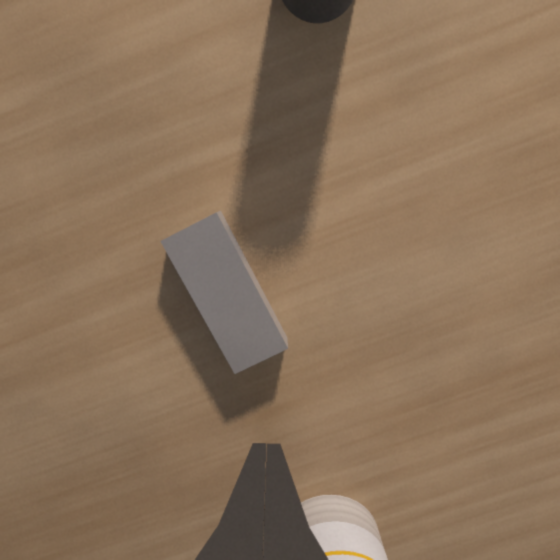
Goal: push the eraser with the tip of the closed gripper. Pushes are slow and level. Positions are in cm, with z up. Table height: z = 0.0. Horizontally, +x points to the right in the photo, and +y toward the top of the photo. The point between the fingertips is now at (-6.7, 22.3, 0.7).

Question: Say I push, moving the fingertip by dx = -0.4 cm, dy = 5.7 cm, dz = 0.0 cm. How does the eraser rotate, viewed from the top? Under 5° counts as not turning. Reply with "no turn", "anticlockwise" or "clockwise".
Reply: anticlockwise

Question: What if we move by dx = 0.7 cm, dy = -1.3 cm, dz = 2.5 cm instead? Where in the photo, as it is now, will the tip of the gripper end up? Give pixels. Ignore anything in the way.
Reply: (284, 528)

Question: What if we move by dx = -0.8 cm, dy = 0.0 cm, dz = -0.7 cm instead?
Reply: (246, 442)
